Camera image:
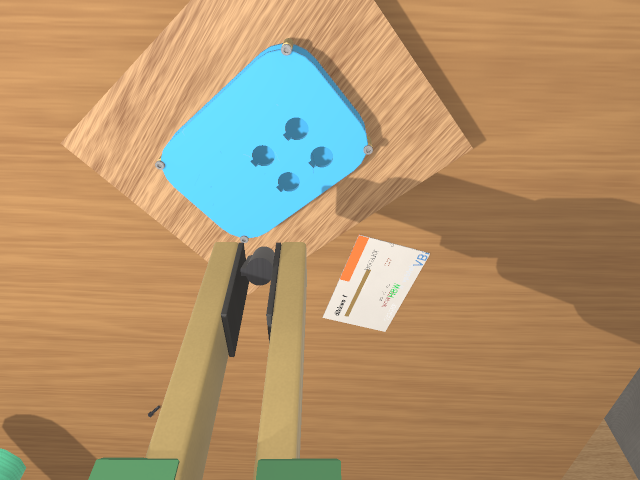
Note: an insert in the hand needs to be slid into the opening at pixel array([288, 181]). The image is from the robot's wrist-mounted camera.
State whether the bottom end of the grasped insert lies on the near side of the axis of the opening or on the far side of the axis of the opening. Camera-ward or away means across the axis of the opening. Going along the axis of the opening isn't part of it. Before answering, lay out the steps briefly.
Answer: Leading end at [264, 257], opening at [288, 181]
Gap along the axis ≈ 56.6 mm
Pushed straight in, it lands at [276, 195]
Its miss has a component of 15.8 px to the far side
Scale that way ≈ 1.55 px/mm
Offset = 15.8 / 1.55 = 10.2 mm
Answer: Far side
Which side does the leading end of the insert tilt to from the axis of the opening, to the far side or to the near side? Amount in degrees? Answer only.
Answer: Far side, 31°
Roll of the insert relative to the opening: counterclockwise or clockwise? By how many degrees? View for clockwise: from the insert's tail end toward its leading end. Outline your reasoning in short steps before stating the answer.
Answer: Across its leading end, its midline runs from [250, 258] to [277, 257]
Matched to the opening, that would run from [253, 266] to [274, 249]
So it's rolled about 40° clockwise
Answer: Clockwise, 40°
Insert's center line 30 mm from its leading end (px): [260, 268]
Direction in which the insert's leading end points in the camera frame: [-0.08, -0.09, 0.99]
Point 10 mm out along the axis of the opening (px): [287, 190]
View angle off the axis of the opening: 29°
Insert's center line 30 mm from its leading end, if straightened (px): [255, 304]
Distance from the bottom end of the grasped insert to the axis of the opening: 11.6 mm
